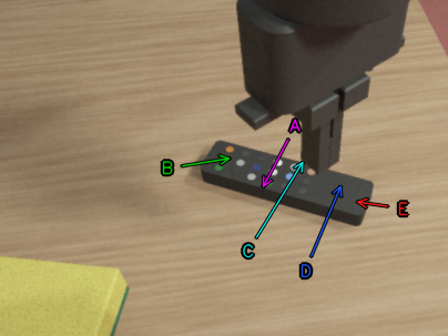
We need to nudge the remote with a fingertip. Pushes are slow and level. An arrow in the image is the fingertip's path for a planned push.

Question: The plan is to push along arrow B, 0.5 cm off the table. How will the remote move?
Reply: It slides, and turns clockwise by about 10° (seen from above).
